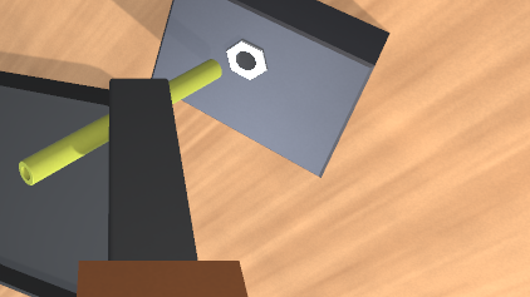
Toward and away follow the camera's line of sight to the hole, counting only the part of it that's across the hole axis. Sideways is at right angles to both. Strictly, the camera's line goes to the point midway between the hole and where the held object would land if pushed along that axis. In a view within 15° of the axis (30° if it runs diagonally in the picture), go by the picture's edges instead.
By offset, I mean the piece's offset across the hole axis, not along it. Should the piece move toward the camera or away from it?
toward
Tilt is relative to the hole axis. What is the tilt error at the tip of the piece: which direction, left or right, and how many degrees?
Right, 15°
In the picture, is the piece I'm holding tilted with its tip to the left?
No
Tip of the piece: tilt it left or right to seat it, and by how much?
Left by 15°
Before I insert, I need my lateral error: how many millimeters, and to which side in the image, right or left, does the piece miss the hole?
6 mm, left
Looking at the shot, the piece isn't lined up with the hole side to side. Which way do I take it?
Right
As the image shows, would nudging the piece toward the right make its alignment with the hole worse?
No
